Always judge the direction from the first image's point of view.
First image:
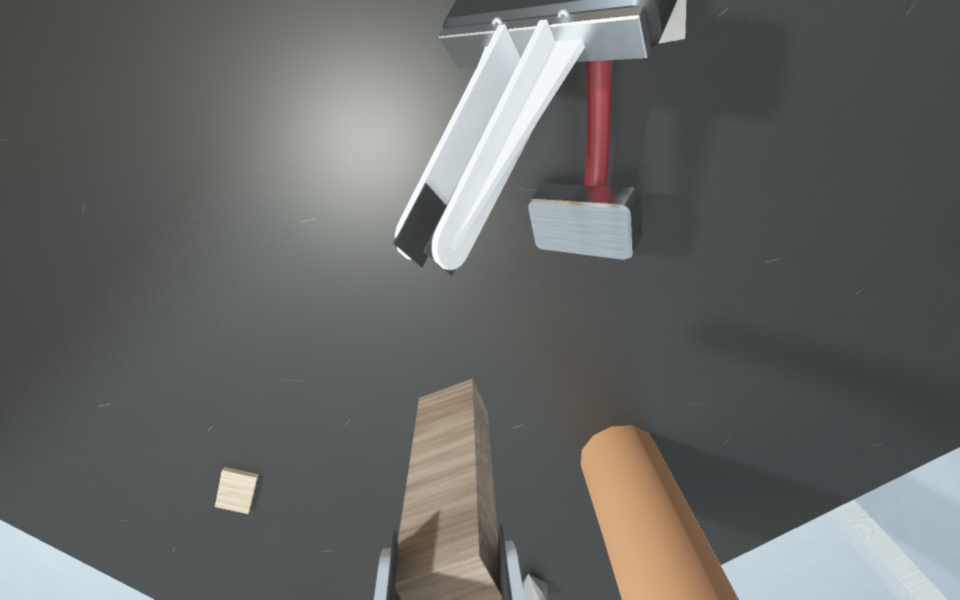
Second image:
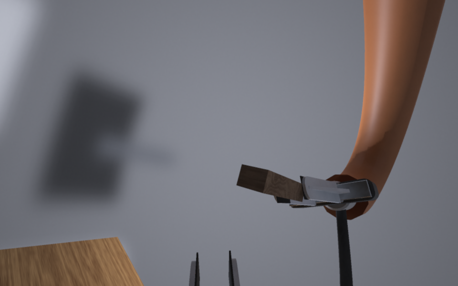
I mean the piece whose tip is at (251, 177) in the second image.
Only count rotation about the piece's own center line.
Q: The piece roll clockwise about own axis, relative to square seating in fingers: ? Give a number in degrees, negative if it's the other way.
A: -22
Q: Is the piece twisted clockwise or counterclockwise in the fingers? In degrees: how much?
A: Counterclockwise, 22 degrees
